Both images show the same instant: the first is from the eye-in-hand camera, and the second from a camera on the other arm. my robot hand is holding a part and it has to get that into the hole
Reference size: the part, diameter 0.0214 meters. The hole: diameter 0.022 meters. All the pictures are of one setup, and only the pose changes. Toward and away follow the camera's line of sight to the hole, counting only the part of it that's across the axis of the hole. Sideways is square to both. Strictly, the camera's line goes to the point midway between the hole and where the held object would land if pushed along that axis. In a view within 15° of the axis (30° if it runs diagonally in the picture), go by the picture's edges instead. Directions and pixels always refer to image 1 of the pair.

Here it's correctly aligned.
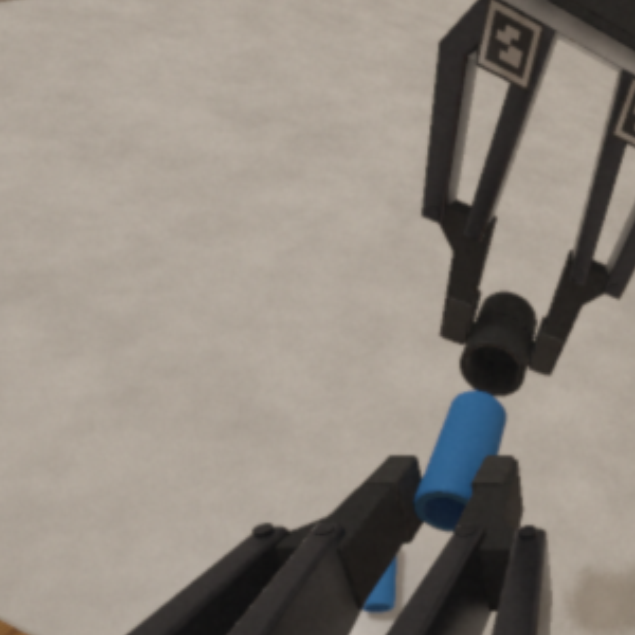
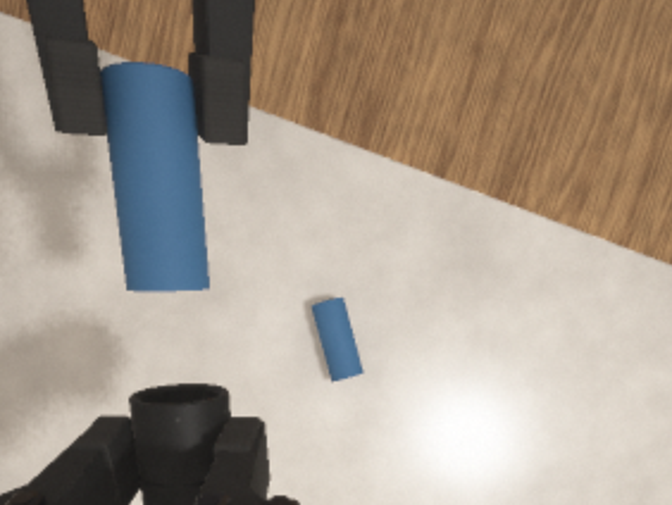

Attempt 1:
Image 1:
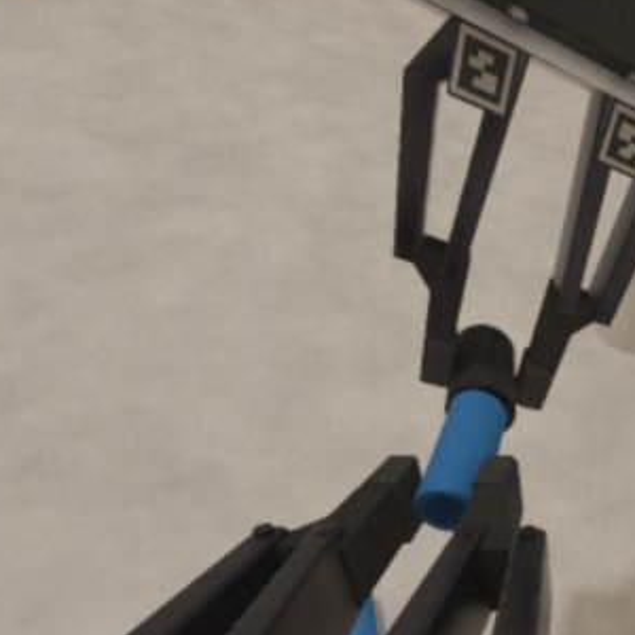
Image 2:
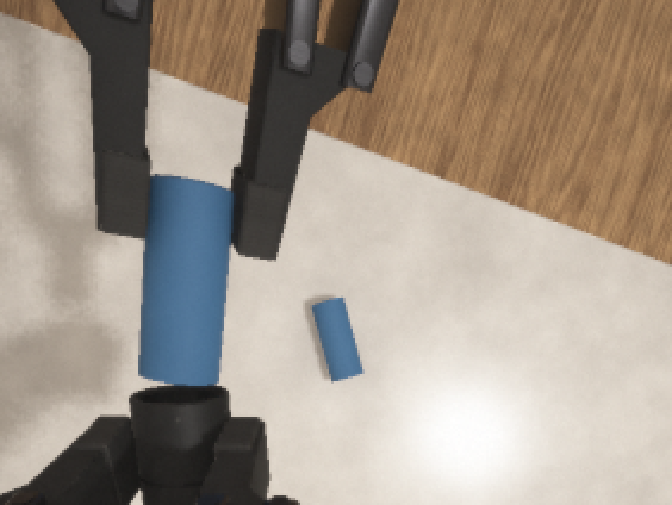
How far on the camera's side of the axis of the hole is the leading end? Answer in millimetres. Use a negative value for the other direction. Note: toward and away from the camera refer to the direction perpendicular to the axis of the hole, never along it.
+3.3
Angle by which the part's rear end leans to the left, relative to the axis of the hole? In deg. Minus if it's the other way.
+9
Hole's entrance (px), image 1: (481, 412)
